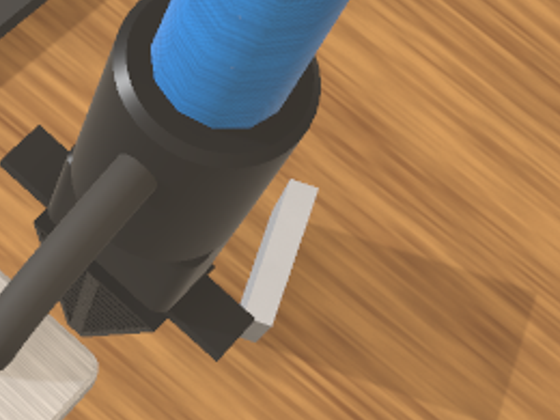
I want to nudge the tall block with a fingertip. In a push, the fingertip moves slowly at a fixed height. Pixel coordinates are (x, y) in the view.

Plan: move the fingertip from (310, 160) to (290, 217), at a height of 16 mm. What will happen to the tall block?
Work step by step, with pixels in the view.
In the view, it goes mostly down.
The center of mass is at (271, 264). Projected to the push's height, it's at (266, 271).
The push's line passes through the center of mass.
Pushing down, through the center of mass, slides it with almost no turn.
Answer: It slides along with almost no turn.
